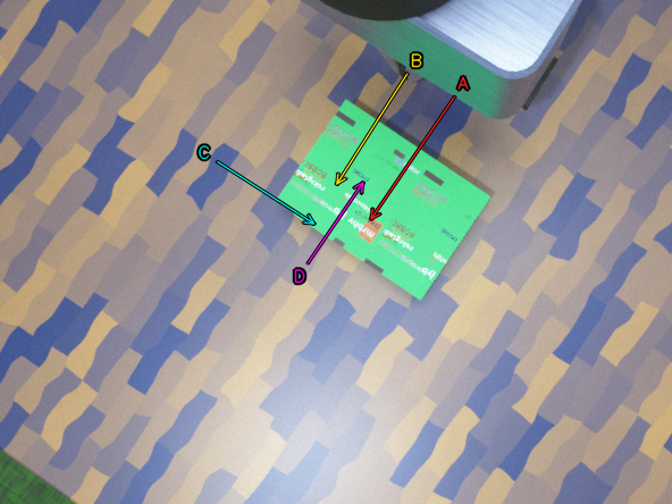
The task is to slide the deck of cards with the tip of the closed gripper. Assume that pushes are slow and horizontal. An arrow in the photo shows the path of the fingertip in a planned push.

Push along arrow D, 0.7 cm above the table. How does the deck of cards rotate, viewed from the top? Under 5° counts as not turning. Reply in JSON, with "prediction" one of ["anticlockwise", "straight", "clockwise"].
{"prediction": "clockwise"}

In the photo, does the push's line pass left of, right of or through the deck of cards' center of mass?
Left of it

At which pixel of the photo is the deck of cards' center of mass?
(384, 201)

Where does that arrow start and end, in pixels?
From (308, 263) to (362, 182)
